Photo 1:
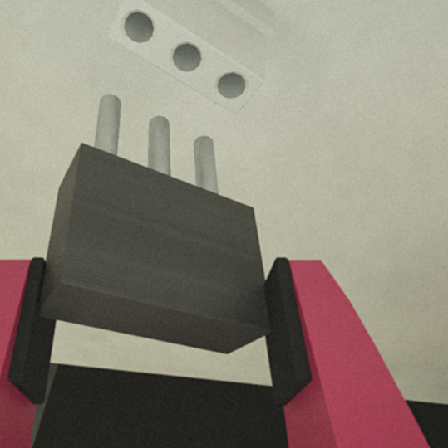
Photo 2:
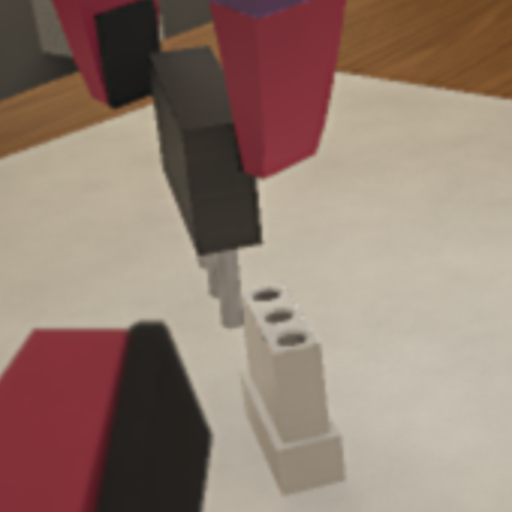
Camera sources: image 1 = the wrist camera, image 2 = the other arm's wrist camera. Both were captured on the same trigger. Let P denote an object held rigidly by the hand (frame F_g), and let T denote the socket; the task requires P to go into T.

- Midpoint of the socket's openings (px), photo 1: x=186, y=59
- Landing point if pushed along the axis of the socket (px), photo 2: x=225, y=327
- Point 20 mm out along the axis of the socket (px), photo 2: x=267, y=233
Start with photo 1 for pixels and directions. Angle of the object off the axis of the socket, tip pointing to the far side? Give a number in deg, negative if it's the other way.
-3
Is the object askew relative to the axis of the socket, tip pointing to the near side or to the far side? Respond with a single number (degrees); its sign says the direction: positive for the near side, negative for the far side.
3
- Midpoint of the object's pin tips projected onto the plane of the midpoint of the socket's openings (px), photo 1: x=164, y=102
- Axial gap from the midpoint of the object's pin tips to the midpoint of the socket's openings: 9 mm
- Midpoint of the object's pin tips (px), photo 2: x=220, y=292
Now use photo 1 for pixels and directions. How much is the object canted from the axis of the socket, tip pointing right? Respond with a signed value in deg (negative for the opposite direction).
-9
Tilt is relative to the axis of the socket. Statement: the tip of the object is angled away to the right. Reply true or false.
false
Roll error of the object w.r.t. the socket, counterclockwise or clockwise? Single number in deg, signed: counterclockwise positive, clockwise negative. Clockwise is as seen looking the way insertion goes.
0
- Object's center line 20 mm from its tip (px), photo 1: x=159, y=190
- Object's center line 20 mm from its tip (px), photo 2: x=211, y=213
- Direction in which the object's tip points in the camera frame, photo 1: [0.01, -0.83, 0.55]
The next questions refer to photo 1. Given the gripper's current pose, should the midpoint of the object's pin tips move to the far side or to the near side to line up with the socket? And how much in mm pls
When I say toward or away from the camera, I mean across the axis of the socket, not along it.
Near side, 12 mm
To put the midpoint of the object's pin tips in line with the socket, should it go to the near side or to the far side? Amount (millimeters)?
Near side, 12 mm
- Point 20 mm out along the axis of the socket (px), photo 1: x=175, y=112
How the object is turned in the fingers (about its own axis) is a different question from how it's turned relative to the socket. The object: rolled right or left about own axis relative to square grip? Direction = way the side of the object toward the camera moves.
Right
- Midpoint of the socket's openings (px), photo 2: x=277, y=315
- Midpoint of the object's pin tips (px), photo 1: x=159, y=124
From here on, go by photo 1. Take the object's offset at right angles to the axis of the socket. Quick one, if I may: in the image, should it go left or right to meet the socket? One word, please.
right
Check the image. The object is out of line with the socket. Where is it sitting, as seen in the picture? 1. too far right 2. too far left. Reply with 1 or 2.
2
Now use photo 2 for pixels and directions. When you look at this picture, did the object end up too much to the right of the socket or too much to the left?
left
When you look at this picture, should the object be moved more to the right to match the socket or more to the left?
right
